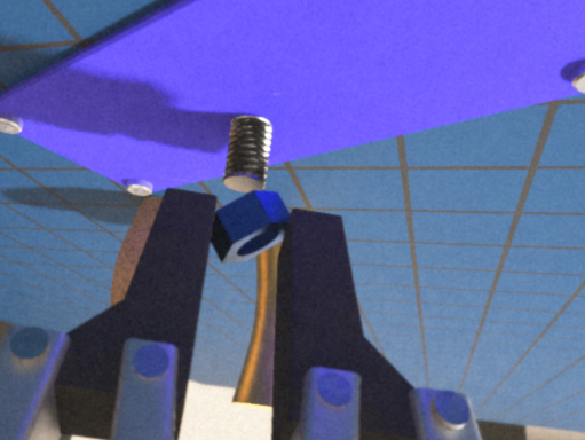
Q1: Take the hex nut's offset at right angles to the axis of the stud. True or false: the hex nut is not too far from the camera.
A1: False

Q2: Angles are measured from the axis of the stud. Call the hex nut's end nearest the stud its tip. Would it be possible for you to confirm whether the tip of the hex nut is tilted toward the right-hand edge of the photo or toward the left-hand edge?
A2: It is tilted toward the left-hand edge.

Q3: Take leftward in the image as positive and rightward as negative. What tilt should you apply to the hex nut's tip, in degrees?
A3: -34°

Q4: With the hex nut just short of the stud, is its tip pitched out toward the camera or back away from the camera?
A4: Back away from the camera

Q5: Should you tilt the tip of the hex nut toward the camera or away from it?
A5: toward

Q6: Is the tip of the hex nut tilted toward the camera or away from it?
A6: away
